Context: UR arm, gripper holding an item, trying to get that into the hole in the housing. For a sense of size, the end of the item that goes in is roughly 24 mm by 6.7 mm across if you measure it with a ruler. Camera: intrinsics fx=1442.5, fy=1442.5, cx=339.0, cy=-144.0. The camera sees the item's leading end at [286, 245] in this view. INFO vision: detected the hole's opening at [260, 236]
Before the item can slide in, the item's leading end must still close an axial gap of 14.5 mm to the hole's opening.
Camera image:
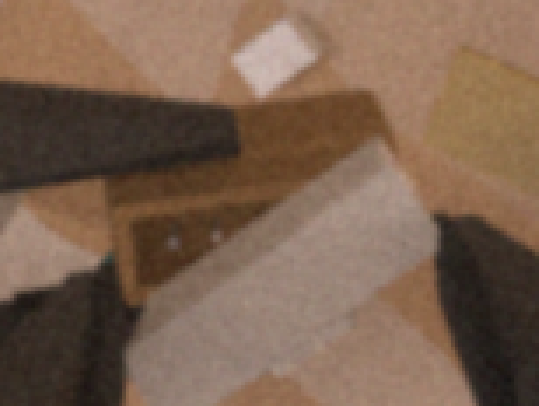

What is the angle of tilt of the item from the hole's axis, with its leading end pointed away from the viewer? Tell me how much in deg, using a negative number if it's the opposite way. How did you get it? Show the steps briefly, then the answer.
Leading end at [286, 245]
10 mm back along its center line: [283, 280]
If it were straight, that would be at [293, 292]
The difference has a component of 13.1 px toward the viewer
At about 12.1 px/mm, that's 13.1 / 12.1 = 1.1 mm
Its tail end leans asin(1.1 / 10) = 6° that way, so its leading end points away from the viewer
So: 6
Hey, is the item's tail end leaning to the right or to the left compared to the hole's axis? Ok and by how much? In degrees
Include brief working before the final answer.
Leading end at [286, 245]
10 mm back along its center line: [283, 280]
If it were straight, that would be at [293, 292]
The difference has a component of 9.1 px to the left
At about 12.64 px/mm, that's 9.1 / 12.64 = 0.7 mm
Its tail end leans asin(0.7 / 10) = 4° that way, so its leading end points to the right
So: 4 degrees left
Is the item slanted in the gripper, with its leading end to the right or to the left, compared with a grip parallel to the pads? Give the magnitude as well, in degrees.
4 degrees right
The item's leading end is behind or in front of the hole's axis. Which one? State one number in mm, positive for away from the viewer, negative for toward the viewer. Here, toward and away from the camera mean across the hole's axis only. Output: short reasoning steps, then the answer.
Leading end at [286, 245], hole at [260, 236]
Gap along the axis ≈ 14.5 mm
Pushed straight in, it lands at [278, 189]
Its miss has a component of 43.4 px toward the viewer
Scale that way ≈ 10.03 px/mm
Offset = 43.4 / 10.03 = 4.3 mm
So: -4.3
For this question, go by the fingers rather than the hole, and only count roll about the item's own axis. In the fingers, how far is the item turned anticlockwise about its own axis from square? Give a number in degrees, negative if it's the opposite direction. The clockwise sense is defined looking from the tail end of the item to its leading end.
28
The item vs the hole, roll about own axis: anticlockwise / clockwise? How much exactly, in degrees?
28 degrees anticlockwise
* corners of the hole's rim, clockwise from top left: [128, 219], [380, 182], [388, 252], [138, 289]
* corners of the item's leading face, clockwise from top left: [150, 293], [378, 134], [423, 197], [195, 357]
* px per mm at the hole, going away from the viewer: 10.0
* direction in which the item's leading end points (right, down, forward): [-0.01, -0.01, 1.00]
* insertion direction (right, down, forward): [-0.09, -0.11, 0.99]
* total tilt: 7 degrees
